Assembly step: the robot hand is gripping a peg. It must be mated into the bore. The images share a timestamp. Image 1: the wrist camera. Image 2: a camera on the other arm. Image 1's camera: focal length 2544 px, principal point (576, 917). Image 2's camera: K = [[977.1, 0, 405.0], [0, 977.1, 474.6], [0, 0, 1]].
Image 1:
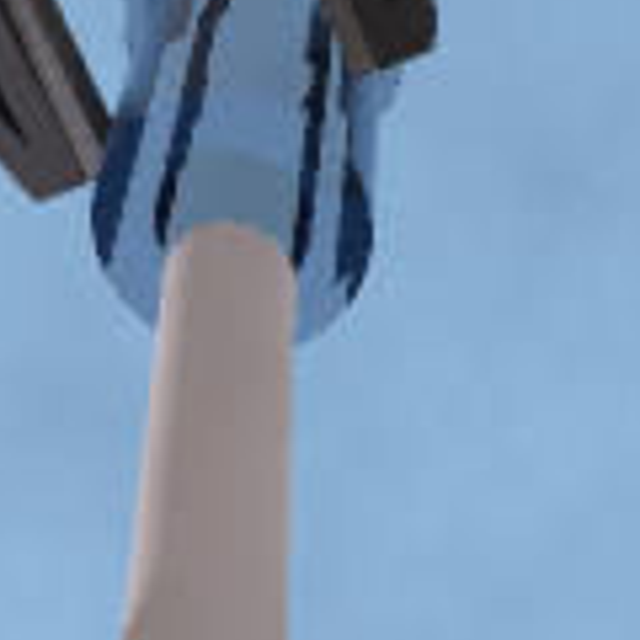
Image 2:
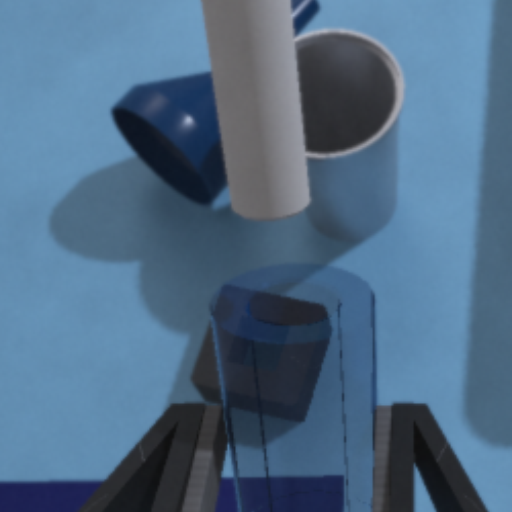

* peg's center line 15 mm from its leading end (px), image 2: (251, 42)
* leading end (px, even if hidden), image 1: (230, 280)
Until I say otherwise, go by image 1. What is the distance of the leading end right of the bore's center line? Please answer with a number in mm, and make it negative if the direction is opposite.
0
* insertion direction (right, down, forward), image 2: [0.00, 0.78, 0.63]
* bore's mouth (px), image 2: (293, 300)
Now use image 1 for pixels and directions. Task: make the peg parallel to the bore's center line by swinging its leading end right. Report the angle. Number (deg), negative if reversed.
2.3
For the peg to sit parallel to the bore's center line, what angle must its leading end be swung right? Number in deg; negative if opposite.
2.3
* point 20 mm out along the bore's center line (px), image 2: (277, 106)
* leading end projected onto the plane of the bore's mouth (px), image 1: (242, 205)
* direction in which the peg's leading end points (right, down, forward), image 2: [0.03, 0.79, 0.61]
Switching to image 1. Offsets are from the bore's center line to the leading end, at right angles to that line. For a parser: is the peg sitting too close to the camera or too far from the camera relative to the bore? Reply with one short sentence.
It is too close to the camera.
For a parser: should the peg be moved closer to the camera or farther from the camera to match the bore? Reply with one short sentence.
It should be moved farther from the camera.
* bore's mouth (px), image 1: (232, 228)
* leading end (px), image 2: (271, 207)
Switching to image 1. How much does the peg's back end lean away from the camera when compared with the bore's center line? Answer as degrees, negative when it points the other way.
0.0
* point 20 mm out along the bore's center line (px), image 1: (207, 377)
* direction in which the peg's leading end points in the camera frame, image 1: [-0.08, -0.63, 0.77]
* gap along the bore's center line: 11 mm
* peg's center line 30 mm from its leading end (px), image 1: (211, 548)
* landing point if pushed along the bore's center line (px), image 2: (280, 306)
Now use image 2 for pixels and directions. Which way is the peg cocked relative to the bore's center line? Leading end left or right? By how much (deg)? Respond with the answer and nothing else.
right, 1.7°
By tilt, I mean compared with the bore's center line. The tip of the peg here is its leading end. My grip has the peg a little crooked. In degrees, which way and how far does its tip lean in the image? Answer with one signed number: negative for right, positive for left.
-1.7°
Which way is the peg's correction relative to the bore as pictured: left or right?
Right
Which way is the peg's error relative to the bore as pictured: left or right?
Left
